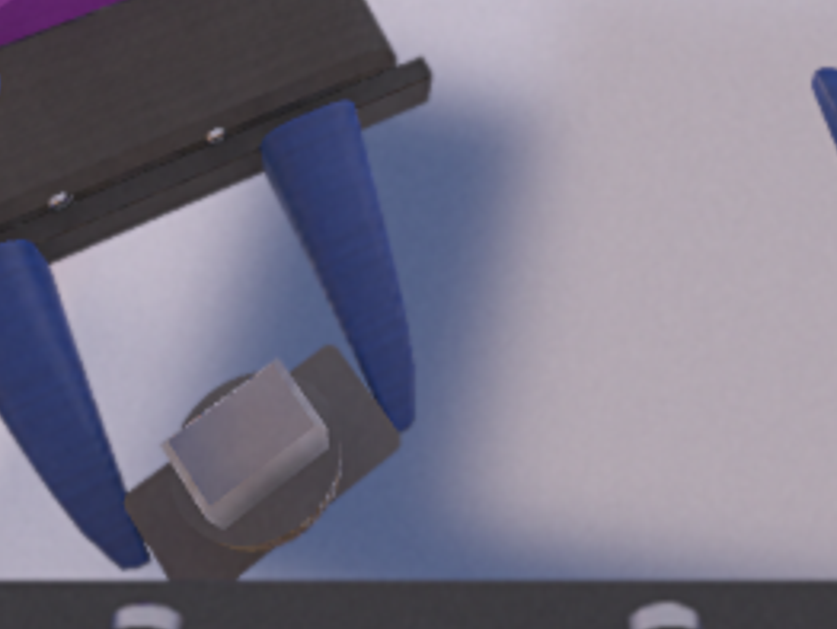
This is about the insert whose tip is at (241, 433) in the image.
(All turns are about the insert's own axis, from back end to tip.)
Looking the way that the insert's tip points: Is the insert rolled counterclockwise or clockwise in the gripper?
clockwise

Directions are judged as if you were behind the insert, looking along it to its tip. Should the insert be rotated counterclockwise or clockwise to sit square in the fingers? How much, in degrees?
counterclockwise, 11°

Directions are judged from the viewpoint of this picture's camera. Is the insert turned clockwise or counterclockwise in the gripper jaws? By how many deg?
counterclockwise, 11°
